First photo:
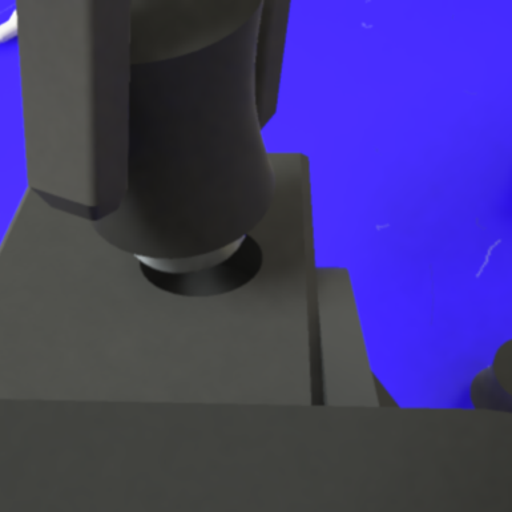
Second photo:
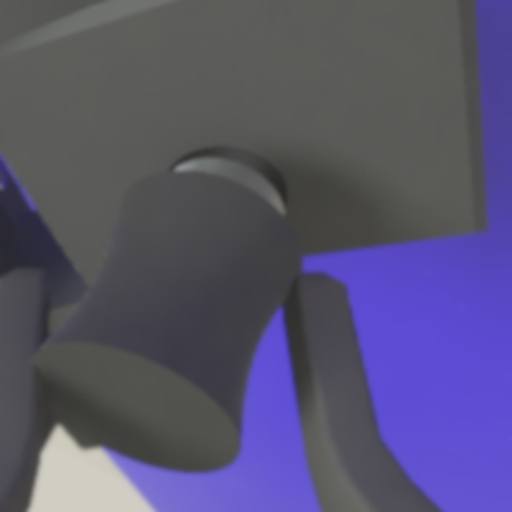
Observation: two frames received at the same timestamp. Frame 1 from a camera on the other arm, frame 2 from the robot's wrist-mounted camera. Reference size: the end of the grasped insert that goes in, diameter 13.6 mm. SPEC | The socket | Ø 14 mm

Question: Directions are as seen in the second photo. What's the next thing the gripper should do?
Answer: Swing the grasped insert's rear end 12° to the right, pivoting on its tip. Shift the grasped insert 1.6 mm away from the viewer. Then slide it straight in.
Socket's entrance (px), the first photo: (201, 257)
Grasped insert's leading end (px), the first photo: (187, 229)
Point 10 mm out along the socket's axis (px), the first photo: (196, 179)
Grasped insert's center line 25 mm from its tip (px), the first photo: (147, 14)
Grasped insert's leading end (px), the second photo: (223, 205)
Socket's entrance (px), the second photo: (223, 195)
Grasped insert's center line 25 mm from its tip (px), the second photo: (138, 395)
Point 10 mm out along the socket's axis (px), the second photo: (213, 262)
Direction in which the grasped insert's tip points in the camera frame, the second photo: [0.39, -0.76, 0.51]
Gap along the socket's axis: 3.2 mm
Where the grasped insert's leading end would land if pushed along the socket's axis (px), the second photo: (226, 185)
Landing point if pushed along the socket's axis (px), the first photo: (189, 253)

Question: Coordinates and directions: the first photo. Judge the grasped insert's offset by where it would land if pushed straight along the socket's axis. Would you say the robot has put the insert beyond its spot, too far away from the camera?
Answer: Yes

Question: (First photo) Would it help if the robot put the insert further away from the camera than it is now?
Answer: No
